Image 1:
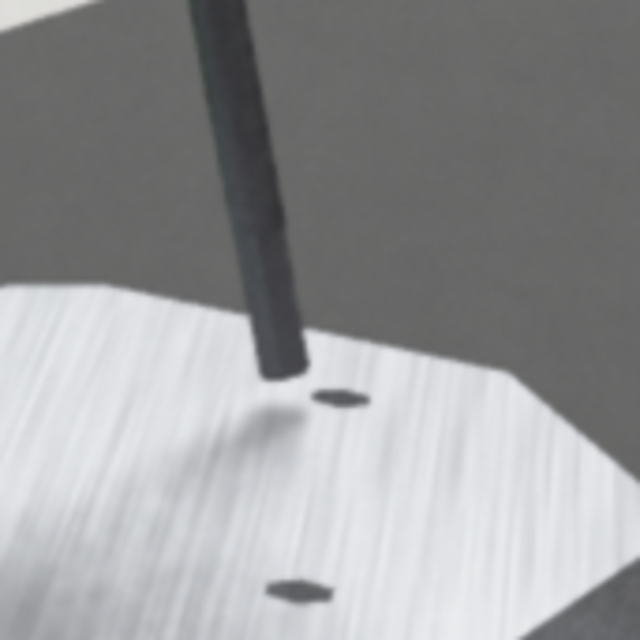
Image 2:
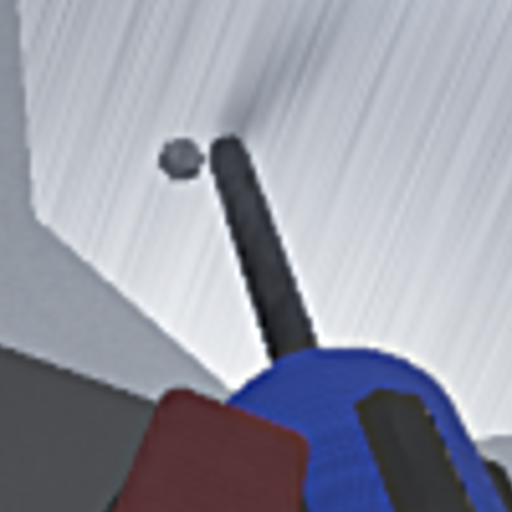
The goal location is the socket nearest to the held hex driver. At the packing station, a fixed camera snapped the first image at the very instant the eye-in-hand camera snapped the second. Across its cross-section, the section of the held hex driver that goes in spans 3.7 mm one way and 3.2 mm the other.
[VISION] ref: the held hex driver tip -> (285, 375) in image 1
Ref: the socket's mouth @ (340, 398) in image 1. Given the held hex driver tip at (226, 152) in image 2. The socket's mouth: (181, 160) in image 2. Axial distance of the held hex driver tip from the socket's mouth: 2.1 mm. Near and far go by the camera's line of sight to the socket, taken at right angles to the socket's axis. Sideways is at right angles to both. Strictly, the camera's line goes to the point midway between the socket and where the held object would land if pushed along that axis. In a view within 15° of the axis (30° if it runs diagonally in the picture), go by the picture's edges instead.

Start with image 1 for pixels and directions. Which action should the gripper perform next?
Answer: Swing the held hex driver's back end 14.7° to the right, pivoting on its tip. Shift the held hex driver 3.7 mm to the right and 2.6 mm further from the camera. Then slide it straight in.
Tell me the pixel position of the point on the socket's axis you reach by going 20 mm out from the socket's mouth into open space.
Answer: (365, 105)
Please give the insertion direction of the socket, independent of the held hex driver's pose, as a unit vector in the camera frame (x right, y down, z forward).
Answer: [-0.08, 0.94, 0.32]
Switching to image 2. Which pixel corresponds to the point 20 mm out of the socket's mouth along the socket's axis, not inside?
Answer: (143, 223)
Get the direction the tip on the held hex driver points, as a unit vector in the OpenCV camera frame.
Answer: [-0.24, -0.53, 0.81]
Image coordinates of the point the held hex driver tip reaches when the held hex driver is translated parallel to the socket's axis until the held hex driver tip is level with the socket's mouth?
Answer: (229, 146)
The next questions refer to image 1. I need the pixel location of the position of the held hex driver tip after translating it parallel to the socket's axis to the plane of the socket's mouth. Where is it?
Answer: (283, 404)
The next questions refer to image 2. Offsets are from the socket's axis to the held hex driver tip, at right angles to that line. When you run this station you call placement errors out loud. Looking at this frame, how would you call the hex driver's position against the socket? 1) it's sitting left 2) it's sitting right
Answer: 2
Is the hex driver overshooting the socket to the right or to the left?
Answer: right
